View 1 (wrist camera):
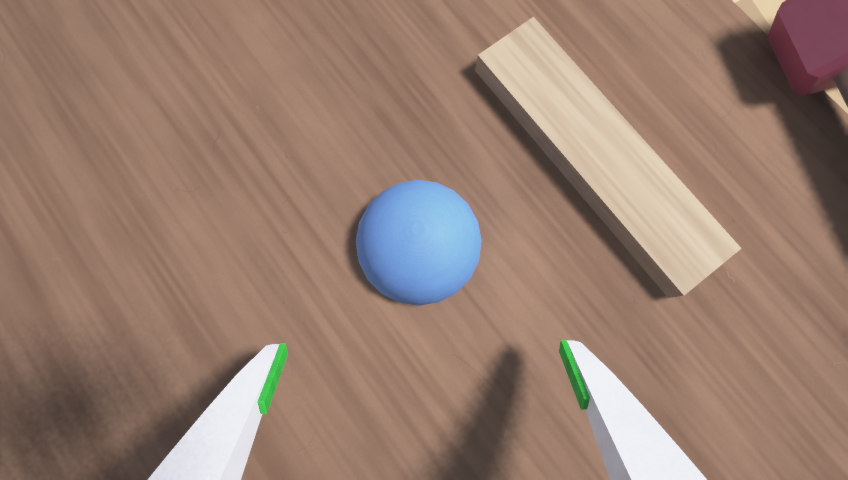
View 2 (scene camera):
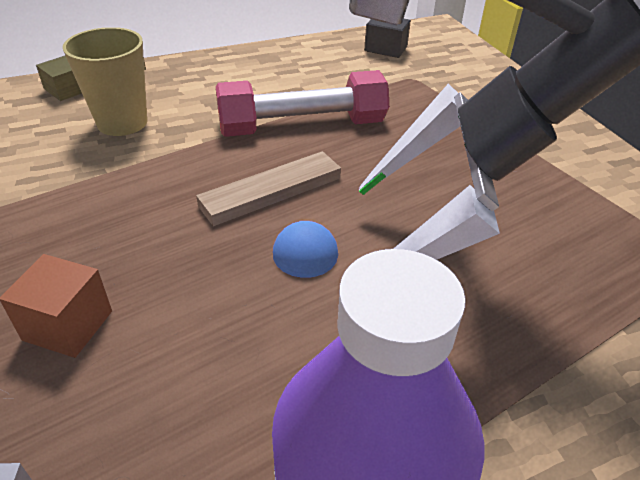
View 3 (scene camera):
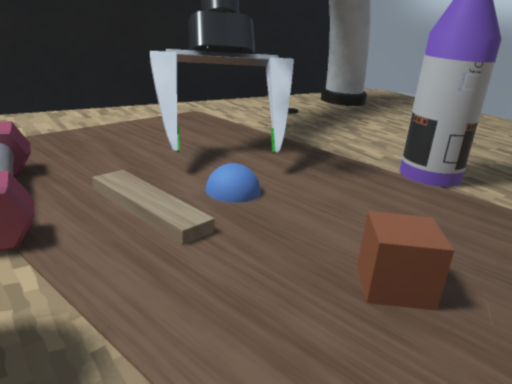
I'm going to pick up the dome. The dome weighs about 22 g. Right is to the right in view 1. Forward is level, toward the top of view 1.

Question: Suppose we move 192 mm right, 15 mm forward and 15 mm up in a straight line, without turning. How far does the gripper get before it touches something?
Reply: About 137 mm
